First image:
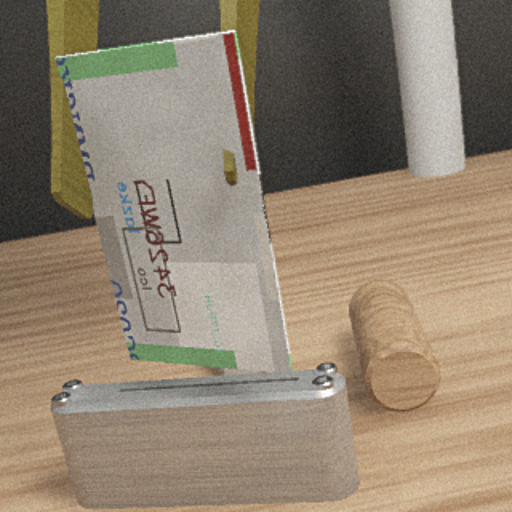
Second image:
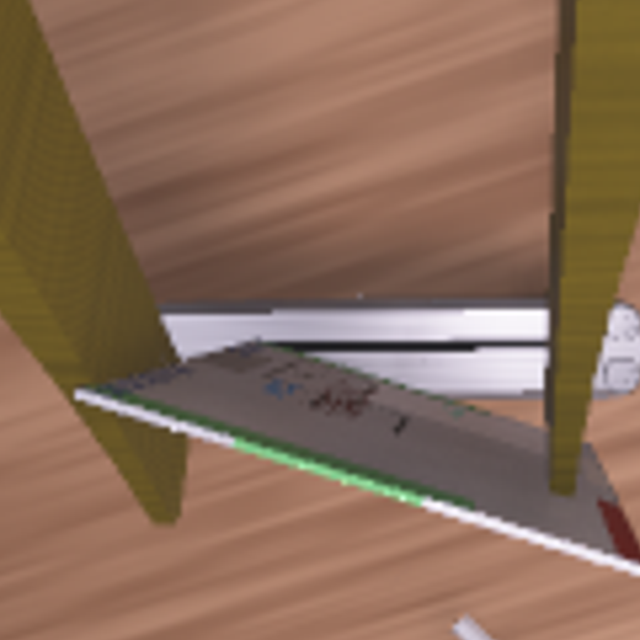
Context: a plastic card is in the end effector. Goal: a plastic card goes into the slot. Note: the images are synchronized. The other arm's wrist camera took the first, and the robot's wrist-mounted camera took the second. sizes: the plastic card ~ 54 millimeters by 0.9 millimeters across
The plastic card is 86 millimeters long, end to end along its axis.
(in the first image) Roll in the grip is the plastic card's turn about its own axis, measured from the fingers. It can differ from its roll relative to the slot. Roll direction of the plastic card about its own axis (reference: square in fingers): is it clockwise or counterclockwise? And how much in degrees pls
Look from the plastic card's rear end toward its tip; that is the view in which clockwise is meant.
Clockwise, 18 degrees
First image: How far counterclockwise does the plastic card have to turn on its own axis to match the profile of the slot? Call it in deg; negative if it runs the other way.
+18
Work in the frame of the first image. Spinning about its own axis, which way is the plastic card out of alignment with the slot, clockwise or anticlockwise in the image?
It's out clockwise.
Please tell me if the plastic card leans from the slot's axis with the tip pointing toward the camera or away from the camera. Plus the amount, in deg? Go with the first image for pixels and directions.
0 degrees
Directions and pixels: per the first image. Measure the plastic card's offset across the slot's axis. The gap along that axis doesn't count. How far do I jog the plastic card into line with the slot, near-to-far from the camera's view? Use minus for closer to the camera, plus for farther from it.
+8 mm
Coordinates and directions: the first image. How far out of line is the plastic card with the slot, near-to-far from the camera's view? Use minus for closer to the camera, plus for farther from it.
-8 mm
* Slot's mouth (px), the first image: [206, 384]
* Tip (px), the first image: [207, 366]
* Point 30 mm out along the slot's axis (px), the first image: [186, 289]
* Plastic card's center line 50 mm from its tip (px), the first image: [170, 191]
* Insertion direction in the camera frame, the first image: [0.15, 0.92, 0.37]
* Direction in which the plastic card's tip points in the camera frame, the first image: [0.15, 0.92, 0.37]
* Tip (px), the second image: [423, 393]
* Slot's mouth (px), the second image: [402, 346]
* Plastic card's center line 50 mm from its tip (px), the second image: [395, 433]
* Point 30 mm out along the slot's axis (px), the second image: [385, 358]
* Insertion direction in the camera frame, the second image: [0.04, -0.08, 1.00]
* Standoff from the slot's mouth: 9 mm
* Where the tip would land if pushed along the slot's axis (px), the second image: [426, 388]
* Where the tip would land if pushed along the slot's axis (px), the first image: [213, 395]
